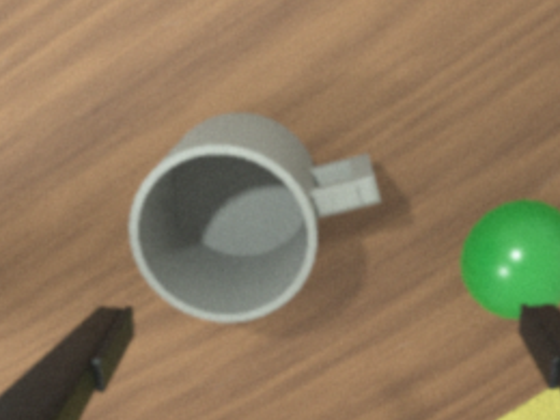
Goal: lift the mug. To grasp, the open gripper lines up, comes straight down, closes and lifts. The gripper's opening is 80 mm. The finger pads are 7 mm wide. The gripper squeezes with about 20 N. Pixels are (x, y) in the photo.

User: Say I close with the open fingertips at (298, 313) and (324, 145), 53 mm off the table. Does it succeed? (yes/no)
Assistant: yes
